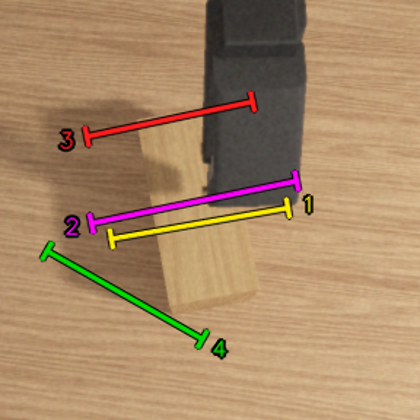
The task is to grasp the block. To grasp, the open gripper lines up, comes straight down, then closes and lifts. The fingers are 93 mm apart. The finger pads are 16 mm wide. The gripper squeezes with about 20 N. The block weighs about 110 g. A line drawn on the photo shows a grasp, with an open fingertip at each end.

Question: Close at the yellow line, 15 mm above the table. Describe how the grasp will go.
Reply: It's held firmly, and lifts cleanly.
